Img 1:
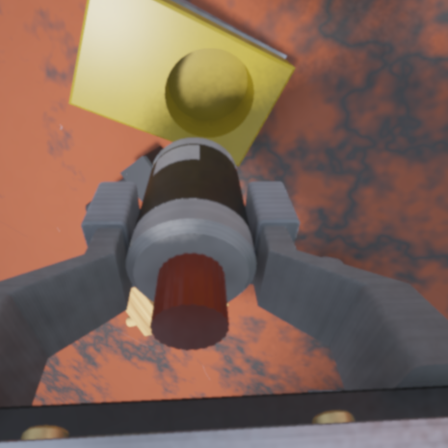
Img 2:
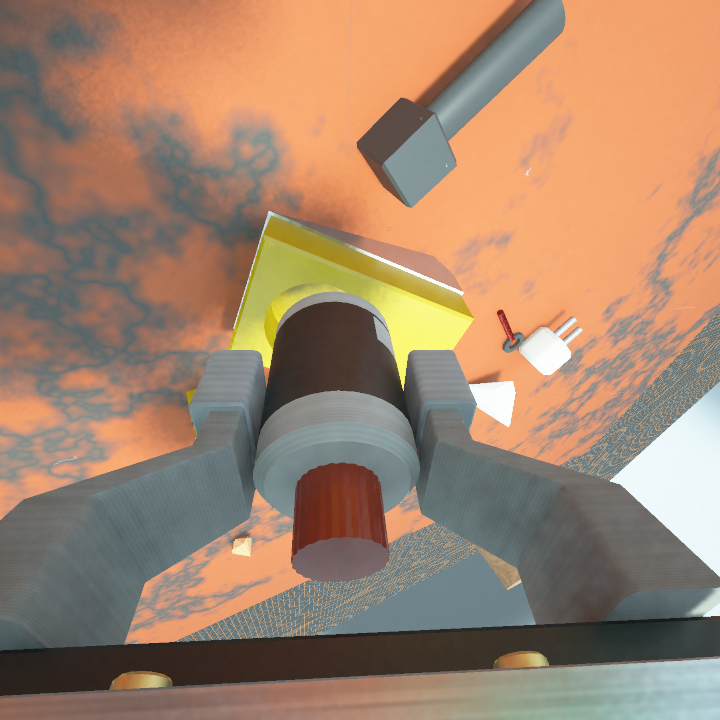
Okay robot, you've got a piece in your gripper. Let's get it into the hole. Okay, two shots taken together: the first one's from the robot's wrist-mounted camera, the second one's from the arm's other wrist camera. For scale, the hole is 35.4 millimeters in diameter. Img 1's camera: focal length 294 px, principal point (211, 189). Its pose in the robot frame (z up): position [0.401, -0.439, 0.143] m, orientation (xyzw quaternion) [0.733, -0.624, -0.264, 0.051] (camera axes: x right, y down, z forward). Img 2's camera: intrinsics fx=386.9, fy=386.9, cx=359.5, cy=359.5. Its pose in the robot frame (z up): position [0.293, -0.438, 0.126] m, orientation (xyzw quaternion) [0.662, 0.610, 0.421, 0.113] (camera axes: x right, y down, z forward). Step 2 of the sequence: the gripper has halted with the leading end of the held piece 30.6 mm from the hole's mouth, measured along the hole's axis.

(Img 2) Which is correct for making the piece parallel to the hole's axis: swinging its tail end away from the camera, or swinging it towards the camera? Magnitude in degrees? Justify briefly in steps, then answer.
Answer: If it were straight, the piece would be seen about 33° from end-on
It's seen about 35° from end-on
Its tail end leans 35 - 33 = 2° away from the camera, so its leading end points towards the camera
=> towards, 2°
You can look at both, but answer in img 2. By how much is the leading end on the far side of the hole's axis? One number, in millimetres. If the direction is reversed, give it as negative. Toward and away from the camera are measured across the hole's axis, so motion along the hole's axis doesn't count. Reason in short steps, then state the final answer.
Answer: Img 2: leading end at (333, 337), hole at (316, 330)
Img 1: leading end at (194, 174), hole at (209, 96)
Let g be the gap along the axis, d the offset away from img 2's camera, and s the offset to the right in img 2
s ≈ 5.0 mm
In img 2 it looks 1.5 mm out along the axis: 0.53 g + 0.85 d - 0.03 s = 1.5
In img 1 it looks 24.4 mm out along the axis: 0.31 g - 0.93 d - 0.21 s = 24.4
Solving: g = 30.6 mm, d = -17.2 mm
=> -17.2
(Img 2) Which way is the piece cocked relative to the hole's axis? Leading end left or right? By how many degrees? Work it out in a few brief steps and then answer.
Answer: Leading end at (333, 337)
50 mm back along its center line: (339, 521)
If it were straight, that would be at (333, 514)
The difference has a component of 7.0 px right
At about 6.42 px/mm, that's 7.0 / 6.42 = 1.1 mm
Its tail end leans asin(1.1 / 50) = 1° that way, so its leading end points left
=> left, 1°
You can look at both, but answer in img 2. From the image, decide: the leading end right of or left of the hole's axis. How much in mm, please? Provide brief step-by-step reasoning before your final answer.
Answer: Leading end at (333, 337), hole at (316, 330)
Gap along the axis ≈ 30.6 mm
Pushed straight in, it lands at (332, 285)
Its miss has a component of 15.2 px right
Scale that way ≈ 3.01 px/mm
Offset = 15.2 / 3.01 = 5.0 mm
=> right, 5.0 mm
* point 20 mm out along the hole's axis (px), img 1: (212, 115)
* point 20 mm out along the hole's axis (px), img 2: (313, 365)
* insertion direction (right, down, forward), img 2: [-0.06, -0.59, 0.80]
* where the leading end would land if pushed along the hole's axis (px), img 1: (194, 136)
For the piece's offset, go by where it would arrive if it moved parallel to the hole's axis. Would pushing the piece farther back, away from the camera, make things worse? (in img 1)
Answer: Yes
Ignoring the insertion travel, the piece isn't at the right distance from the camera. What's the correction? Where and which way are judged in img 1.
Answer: Bring it closer to the camera.
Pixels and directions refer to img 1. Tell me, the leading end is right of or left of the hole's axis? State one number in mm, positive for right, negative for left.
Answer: -7.2
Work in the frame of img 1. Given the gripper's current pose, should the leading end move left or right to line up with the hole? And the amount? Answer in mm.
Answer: right, 7.2 mm
